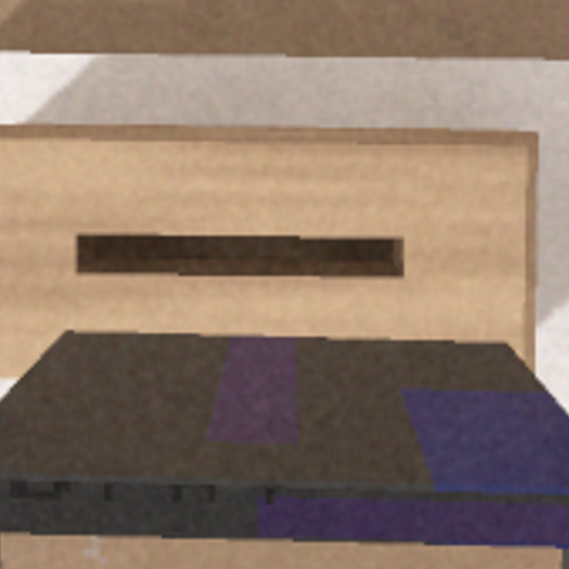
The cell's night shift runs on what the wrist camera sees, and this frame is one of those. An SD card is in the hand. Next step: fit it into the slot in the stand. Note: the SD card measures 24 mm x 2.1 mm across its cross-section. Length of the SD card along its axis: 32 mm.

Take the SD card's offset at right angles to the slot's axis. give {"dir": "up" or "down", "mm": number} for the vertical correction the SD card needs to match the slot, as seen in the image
{"dir": "up", "mm": 2.3}

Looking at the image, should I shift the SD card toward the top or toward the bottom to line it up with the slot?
Shift it toward the top of the image.

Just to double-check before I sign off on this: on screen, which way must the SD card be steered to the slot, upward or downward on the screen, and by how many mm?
Upward, 2.3 mm

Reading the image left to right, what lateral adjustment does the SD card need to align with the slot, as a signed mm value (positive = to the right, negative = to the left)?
-3.5 mm

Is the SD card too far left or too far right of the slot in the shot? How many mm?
Right, 3.5 mm
